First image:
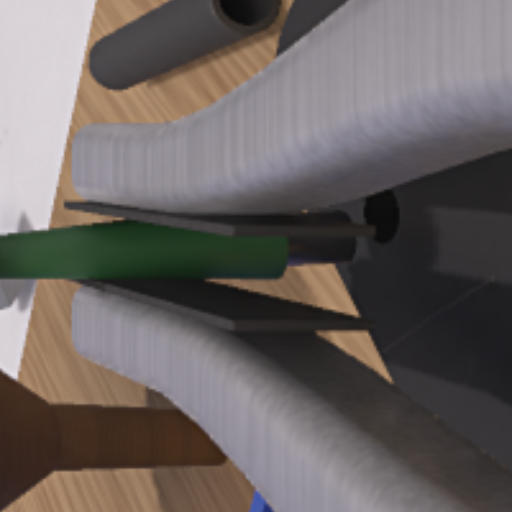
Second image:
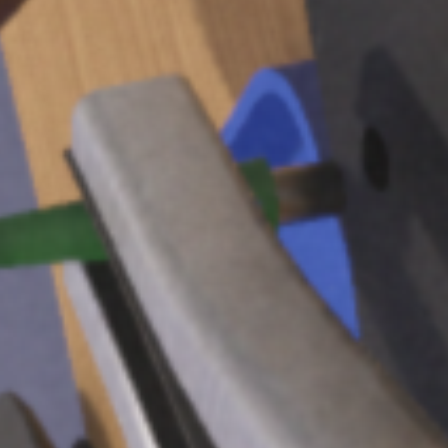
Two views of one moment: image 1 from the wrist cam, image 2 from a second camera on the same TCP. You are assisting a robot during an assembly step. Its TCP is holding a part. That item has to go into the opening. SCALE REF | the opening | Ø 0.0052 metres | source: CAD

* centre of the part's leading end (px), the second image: (337, 187)
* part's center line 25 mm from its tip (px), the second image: (33, 237)
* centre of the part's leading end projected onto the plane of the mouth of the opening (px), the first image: (382, 236)
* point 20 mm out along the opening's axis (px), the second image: (143, 207)
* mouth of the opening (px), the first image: (381, 213)
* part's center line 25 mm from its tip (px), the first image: (41, 254)
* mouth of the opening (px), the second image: (375, 159)
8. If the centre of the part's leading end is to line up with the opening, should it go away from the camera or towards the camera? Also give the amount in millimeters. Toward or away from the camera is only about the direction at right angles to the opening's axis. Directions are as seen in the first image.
away, 0.1 mm
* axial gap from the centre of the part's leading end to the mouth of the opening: 3.2 mm
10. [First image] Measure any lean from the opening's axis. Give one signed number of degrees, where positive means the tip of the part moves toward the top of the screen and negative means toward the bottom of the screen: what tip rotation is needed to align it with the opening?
-3.8
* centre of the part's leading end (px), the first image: (345, 236)
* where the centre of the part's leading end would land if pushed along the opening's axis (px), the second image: (372, 179)
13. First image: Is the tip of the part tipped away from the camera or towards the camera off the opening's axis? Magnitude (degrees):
towards, 6.9°
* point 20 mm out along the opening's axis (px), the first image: (144, 213)
